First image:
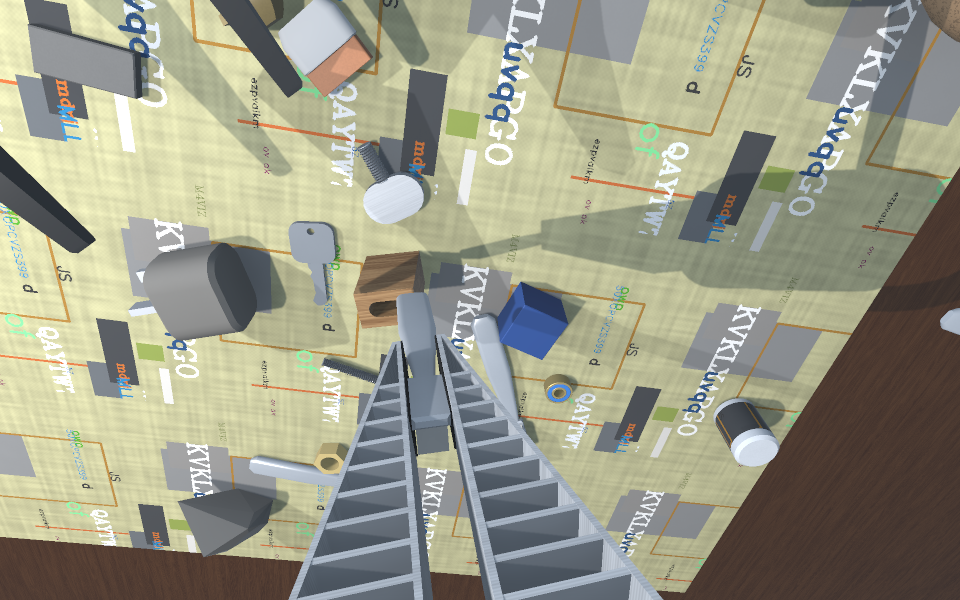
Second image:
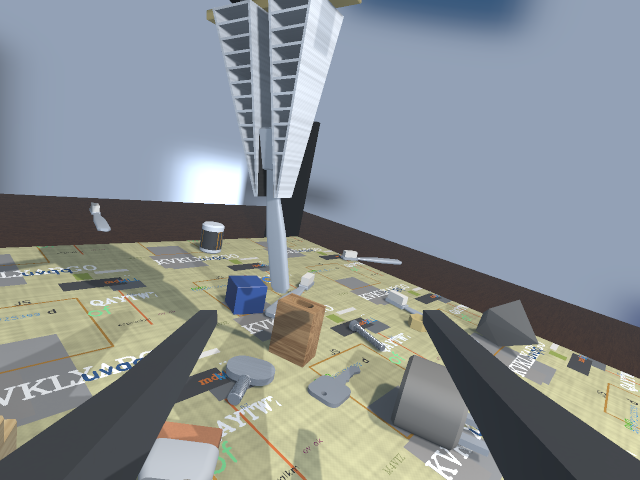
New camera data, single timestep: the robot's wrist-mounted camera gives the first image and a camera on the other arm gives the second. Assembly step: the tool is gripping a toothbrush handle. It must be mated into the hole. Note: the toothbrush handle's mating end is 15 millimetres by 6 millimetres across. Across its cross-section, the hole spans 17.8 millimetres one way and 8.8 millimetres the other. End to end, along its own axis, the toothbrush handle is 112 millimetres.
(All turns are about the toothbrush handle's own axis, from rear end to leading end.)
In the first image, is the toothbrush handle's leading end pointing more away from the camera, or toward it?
Away
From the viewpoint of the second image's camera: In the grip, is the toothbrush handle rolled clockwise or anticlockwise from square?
Clockwise
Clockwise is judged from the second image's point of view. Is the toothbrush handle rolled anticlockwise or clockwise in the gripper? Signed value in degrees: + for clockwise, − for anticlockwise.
4
